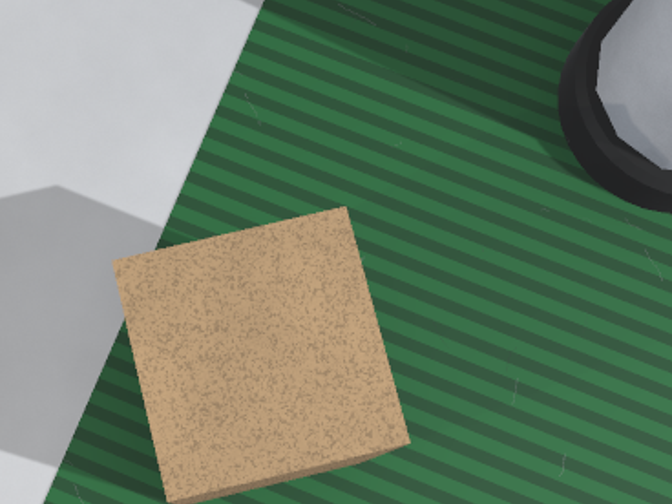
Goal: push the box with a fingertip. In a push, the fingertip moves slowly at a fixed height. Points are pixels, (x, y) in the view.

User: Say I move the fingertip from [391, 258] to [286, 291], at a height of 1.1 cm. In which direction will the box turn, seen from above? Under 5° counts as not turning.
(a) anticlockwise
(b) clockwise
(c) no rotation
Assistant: a
